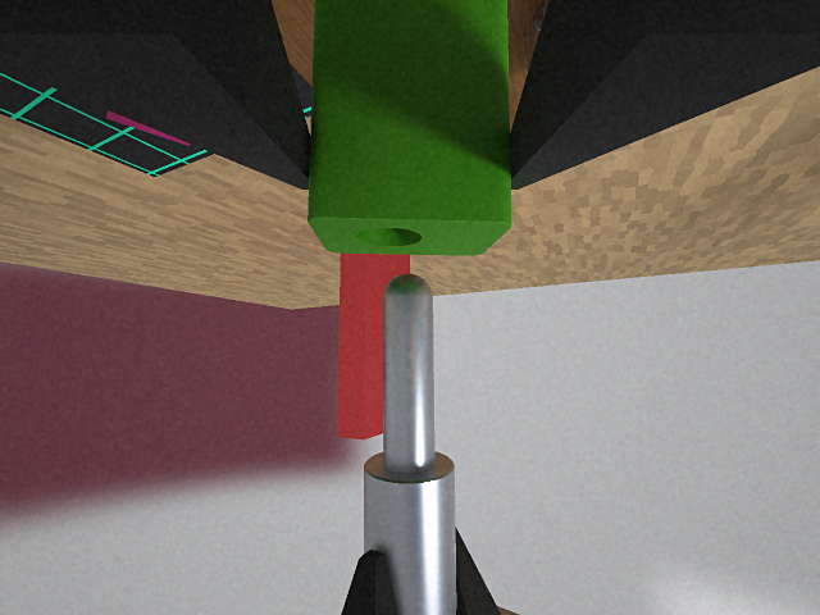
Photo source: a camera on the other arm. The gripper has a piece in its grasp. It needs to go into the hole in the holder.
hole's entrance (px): (389, 237)
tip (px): (407, 274)
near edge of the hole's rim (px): (388, 227)
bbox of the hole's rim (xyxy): [356, 227, 421, 246]
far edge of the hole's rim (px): (390, 246)
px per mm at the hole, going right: 4.1
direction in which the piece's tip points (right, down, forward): [-0.01, -1.00, 0.05]
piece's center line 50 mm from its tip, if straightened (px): (406, 439)
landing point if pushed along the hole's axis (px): (407, 261)
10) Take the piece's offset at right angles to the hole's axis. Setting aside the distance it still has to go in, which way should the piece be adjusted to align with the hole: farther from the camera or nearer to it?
Nearer
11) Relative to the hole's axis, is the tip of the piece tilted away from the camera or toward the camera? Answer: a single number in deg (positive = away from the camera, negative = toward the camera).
-3
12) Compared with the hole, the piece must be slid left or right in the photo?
Left
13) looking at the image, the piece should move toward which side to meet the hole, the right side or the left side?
the left side
